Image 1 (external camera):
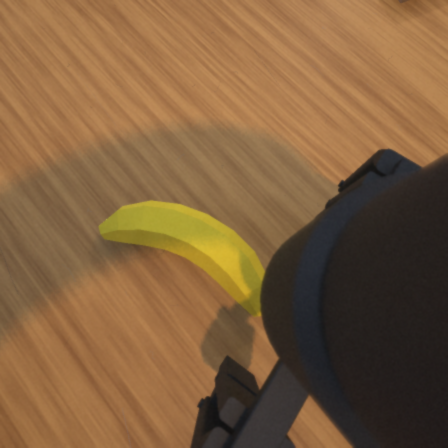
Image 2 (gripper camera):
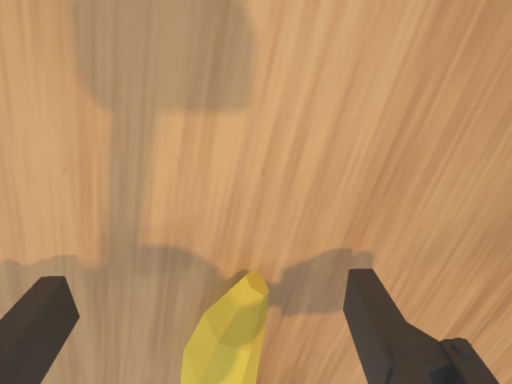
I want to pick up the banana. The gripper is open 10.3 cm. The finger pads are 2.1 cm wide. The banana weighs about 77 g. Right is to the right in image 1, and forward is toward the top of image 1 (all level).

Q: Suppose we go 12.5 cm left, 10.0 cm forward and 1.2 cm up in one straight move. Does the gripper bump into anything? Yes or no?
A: No
